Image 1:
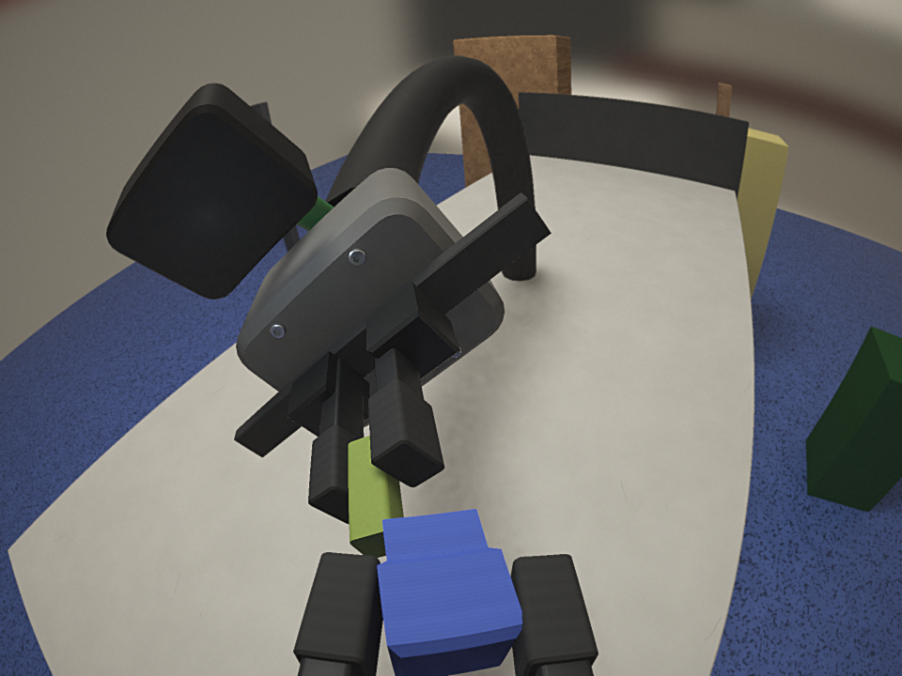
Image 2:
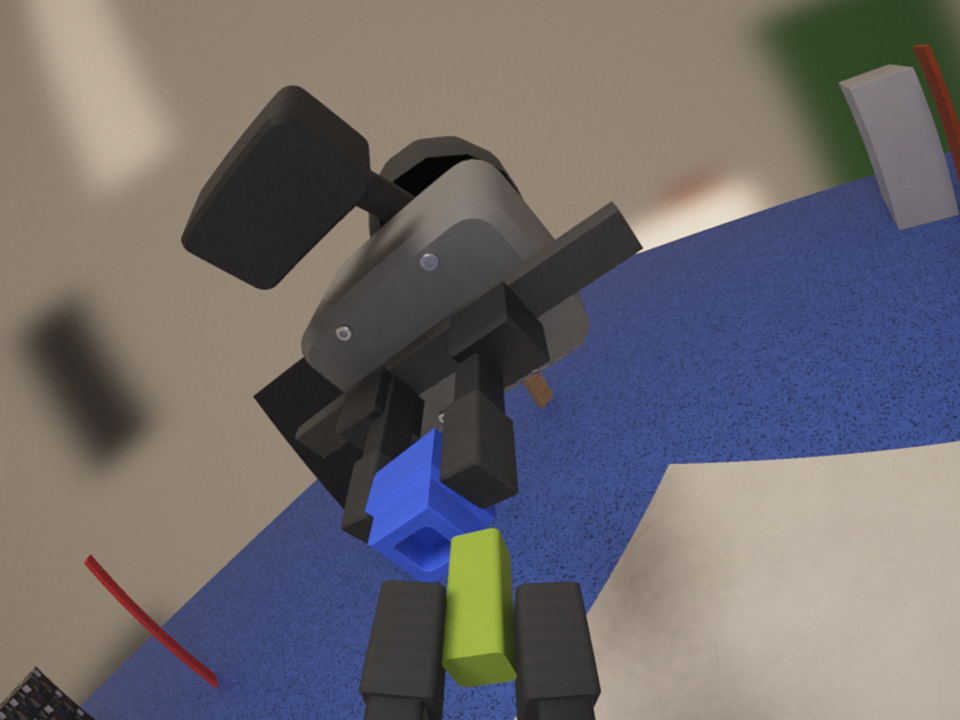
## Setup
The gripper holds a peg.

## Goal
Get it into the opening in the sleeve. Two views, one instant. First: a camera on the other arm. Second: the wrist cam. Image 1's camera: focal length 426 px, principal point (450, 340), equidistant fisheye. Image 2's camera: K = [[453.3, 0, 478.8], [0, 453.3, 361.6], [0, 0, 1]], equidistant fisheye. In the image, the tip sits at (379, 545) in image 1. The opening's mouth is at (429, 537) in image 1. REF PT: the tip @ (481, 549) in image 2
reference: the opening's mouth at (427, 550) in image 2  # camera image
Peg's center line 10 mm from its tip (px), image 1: (375, 503)
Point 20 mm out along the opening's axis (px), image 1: (413, 458)
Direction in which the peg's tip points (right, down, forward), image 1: [0.17, 0.55, -0.82]
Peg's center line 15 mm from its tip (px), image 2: (480, 616)
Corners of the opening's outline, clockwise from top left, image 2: (392, 548), (427, 525), (462, 552), (427, 572)
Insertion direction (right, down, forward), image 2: [-0.03, -0.38, 0.92]
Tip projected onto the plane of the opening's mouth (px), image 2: (480, 540)
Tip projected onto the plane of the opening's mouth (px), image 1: (380, 555)
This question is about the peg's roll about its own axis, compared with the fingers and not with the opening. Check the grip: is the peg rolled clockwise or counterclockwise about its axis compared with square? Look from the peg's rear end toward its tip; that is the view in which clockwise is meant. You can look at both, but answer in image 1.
Counterclockwise
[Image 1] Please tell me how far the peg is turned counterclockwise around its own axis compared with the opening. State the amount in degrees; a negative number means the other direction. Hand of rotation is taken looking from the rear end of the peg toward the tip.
-23
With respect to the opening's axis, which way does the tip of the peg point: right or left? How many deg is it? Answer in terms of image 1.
1 deg left
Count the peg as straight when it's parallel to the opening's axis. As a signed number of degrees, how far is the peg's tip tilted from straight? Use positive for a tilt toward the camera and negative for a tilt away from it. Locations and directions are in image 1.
-2°
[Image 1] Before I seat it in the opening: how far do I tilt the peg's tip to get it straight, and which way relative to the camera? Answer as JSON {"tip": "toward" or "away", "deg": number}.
{"tip": "toward", "deg": 2}
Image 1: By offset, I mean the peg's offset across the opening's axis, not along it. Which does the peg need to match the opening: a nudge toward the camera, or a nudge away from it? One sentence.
It needs a nudge toward the camera.
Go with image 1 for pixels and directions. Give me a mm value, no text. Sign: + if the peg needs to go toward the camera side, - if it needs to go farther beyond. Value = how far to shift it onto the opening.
4.2
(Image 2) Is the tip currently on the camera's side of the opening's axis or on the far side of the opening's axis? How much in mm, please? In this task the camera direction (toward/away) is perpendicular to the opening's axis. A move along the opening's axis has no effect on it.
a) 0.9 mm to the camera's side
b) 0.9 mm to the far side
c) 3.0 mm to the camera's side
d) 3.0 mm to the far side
c
